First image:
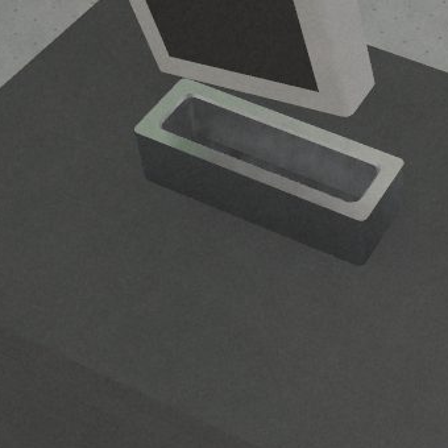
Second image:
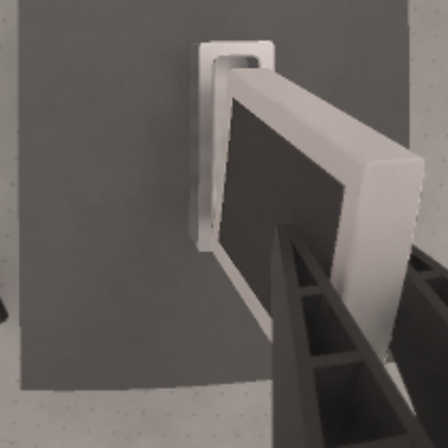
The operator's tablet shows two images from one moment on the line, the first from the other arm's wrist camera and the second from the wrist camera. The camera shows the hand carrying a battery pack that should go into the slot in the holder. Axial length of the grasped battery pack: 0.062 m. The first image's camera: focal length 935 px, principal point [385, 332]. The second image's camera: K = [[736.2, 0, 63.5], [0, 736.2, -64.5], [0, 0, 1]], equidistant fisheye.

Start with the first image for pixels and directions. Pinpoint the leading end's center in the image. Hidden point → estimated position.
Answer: [264, 77]
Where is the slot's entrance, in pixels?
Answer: [268, 145]
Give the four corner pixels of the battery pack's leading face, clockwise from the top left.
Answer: [188, 40], [374, 83], [349, 118], [160, 71]
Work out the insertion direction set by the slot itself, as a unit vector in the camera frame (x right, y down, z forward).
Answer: [-0.04, 0.58, 0.82]
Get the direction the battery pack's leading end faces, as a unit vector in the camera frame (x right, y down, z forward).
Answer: [0.16, 0.57, 0.81]
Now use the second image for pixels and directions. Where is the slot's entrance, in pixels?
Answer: [237, 147]
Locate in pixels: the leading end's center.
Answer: [241, 163]
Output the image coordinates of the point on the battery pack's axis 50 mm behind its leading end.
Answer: [338, 262]
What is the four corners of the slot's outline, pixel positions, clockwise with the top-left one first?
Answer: [214, 57], [259, 56], [257, 234], [212, 237]
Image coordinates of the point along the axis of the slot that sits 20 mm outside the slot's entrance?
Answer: [258, 160]
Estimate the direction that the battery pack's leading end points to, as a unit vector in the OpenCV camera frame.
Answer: [-0.09, -0.04, 1.00]
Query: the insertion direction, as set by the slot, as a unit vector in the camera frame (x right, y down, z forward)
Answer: [0.00, 0.15, 0.99]
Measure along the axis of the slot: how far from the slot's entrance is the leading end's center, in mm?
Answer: 14.4 mm
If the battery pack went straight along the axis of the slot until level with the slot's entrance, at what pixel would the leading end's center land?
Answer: [227, 153]
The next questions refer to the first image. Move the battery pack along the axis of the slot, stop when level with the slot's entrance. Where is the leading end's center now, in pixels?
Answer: [268, 135]
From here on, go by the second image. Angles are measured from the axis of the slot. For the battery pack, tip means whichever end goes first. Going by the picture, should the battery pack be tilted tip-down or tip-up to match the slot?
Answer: tip-down
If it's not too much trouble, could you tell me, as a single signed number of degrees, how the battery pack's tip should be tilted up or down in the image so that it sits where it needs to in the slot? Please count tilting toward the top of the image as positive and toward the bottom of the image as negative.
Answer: -10.6°
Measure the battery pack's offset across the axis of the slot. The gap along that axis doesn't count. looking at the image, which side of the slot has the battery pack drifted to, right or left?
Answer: left
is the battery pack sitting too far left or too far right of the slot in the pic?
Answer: too far left
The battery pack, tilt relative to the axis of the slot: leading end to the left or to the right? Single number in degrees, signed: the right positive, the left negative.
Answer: -5.1
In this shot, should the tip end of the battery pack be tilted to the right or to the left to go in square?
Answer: It should be tilted to the right.
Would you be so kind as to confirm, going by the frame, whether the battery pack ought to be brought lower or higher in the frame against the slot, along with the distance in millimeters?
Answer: Higher, 1.4 mm
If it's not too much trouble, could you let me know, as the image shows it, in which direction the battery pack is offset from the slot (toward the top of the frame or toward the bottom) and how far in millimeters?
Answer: Toward the bottom of the frame, 1.4 mm
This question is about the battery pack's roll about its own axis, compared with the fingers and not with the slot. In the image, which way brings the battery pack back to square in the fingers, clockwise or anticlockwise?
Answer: anticlockwise
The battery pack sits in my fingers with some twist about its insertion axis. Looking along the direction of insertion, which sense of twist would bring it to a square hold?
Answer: Counterclockwise
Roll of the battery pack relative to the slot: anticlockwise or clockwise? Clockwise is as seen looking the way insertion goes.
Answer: Clockwise
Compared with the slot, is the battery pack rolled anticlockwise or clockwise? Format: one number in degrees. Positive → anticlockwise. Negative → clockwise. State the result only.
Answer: -2.1
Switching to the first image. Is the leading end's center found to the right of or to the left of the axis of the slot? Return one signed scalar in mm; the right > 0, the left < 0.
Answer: 0.2
